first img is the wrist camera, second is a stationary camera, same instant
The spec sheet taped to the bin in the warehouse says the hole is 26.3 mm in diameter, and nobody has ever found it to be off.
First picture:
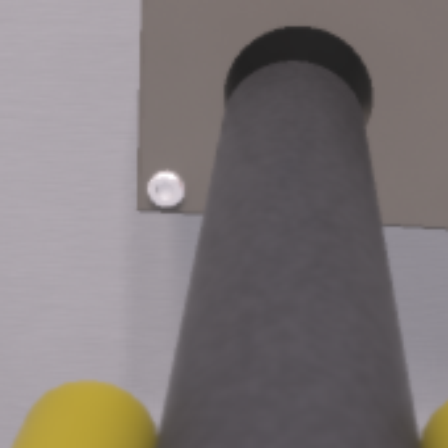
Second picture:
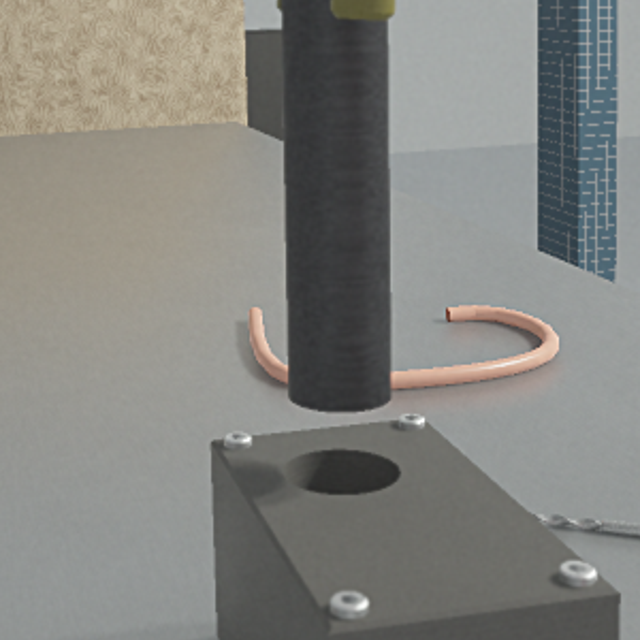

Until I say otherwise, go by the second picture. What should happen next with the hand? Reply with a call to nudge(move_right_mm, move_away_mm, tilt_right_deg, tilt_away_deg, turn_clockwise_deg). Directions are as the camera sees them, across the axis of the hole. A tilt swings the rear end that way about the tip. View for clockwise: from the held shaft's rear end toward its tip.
nudge(0.0, -0.9, 0, 0, 0)
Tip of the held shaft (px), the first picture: (293, 129)
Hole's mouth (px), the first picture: (298, 98)
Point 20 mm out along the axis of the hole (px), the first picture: (298, 137)
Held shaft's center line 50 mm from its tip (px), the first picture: (291, 267)
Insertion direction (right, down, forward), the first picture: [0.01, -0.31, 0.95]
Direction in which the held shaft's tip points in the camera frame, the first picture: [0.01, -0.31, 0.95]
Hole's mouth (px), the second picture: (341, 471)
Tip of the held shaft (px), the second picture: (339, 395)
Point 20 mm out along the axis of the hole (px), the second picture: (339, 384)
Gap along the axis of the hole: 17.2 mm
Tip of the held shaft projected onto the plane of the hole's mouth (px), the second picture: (341, 469)
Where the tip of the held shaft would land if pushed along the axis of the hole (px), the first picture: (293, 96)
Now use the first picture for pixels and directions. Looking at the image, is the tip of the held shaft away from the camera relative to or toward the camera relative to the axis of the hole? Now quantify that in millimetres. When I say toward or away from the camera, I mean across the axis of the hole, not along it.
Toward, 0.3 mm
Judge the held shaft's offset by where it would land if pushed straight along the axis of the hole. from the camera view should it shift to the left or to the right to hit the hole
to the right
